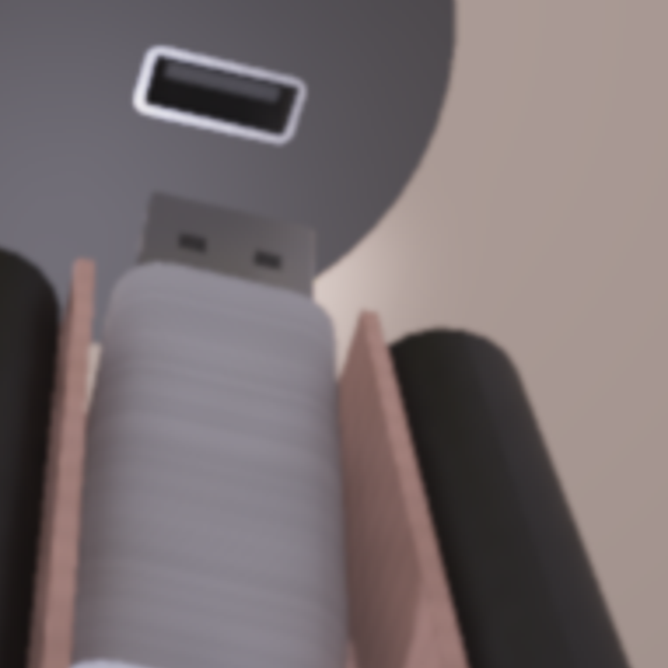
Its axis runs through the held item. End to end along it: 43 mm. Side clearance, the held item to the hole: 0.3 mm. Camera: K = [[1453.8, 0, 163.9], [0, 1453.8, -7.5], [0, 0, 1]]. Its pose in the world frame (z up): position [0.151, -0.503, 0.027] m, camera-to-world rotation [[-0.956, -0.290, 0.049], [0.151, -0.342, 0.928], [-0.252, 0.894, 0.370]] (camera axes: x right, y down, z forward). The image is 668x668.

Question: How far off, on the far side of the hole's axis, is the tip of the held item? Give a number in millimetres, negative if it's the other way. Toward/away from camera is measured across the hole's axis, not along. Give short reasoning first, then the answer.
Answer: Tip at (226, 233), hole at (220, 95)
Gap along the axis ≈ 18.2 mm
Pushed straight in, it lands at (216, 116)
Its miss has a component of 20.6 px to the far side
Scale that way ≈ 10.68 px/mm
Offset = 20.6 / 10.68 = 1.9 mm
=> 1.9
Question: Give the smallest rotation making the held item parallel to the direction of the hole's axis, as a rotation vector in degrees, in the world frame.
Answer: [2, 0, -5]
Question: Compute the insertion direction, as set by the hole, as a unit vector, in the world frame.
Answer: [0.16, 0.99, 0.00]
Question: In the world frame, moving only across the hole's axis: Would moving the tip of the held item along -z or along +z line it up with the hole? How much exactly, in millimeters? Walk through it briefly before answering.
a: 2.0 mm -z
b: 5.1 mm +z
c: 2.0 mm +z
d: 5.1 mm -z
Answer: Move right ≈ 0.5 mm, along [-0.93, 0.15, -0.34]
Move to the far side ≈ -1.9 mm, along [-0.34, 0.06, 0.94]
z: 0.5 × -0.34 + -1.9 × 0.94 = -2.0 mm
=> a
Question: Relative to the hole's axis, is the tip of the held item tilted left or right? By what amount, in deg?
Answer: 5 degrees right
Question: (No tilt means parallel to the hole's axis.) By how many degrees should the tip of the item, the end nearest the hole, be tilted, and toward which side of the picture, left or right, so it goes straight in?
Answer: 5° to the left
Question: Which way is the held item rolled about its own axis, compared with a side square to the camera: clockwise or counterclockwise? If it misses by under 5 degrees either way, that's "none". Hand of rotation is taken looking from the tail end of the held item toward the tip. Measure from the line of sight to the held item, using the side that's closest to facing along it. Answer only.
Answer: clockwise
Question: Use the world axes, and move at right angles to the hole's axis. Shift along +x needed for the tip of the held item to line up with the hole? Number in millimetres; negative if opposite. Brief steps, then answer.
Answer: Move right ≈ 0.5 mm, along [-0.93, 0.15, -0.34]
Move to the far side ≈ -1.9 mm, along [-0.34, 0.06, 0.94]
x: 0.5 × -0.93 + -1.9 × -0.34 = 0.2 mm
=> 0.2
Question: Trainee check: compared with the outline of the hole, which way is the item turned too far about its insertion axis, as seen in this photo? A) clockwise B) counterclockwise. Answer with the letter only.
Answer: B
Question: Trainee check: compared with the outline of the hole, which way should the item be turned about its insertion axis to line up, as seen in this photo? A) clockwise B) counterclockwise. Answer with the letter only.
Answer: A
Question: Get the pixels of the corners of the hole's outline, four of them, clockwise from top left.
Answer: (154, 50), (302, 85), (284, 139), (139, 105)
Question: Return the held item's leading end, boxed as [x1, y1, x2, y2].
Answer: [139, 188, 315, 277]
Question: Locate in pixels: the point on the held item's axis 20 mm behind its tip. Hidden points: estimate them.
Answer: (211, 415)
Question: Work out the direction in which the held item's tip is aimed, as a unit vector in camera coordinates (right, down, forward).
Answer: [0.08, -0.39, 0.92]
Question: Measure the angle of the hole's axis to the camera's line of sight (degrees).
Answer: 27
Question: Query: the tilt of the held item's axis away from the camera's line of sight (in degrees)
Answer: 33
